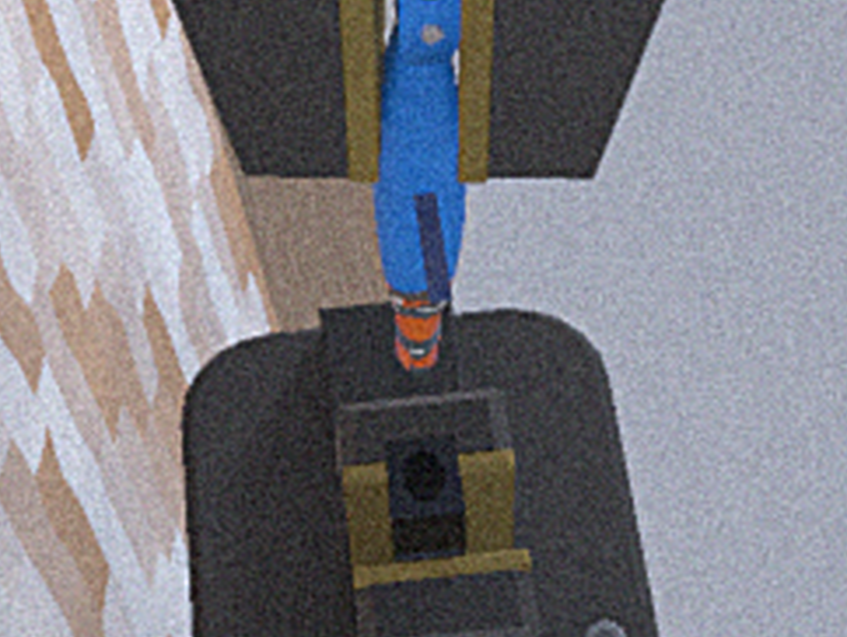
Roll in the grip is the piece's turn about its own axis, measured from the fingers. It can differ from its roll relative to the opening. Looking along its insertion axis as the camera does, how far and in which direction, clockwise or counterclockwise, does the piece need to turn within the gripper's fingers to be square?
It needs to turn 8° clockwise in the fingers.

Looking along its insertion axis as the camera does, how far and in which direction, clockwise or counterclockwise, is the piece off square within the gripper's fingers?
It's 8° counterclockwise off square in the fingers.

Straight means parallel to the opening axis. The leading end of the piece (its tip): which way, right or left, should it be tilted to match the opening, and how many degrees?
Right, 2°

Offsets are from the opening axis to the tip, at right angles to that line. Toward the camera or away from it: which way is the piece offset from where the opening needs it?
Away

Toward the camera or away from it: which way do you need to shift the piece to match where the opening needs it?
Toward
